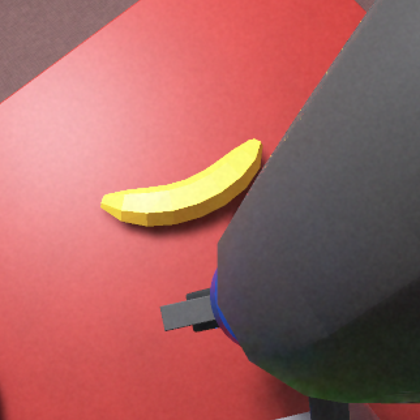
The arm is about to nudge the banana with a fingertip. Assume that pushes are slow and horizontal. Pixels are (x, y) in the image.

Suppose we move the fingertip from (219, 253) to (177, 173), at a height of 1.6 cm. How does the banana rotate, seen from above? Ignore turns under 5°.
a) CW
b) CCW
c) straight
a
